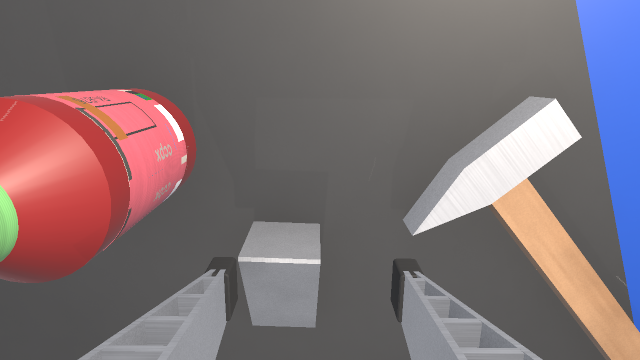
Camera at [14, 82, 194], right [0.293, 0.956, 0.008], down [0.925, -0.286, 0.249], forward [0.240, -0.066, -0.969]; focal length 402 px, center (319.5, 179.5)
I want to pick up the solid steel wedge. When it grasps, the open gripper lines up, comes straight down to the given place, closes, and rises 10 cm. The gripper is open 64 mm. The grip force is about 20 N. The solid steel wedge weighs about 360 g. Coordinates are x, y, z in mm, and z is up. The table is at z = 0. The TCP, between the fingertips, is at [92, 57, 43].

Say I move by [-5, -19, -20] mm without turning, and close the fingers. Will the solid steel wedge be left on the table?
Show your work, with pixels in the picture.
Open fingertips: [202, 260] and [340, 261]
Their height above the table: 22 mm
Way in: clear.
The fingers overlap it by 20 mm from their tips.
Width at the pads: 34 mm
Once gripped, the pads press on it head-on.
Weight: about 360 g
Center of mass: [283, 272], 11 mm horizontally from the middle of where it's gripped
The pads can hold that.
Answer: No

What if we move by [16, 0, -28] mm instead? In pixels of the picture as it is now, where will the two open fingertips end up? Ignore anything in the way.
[259, 280] and [389, 281]

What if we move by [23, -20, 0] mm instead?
[212, 337] and [360, 337]
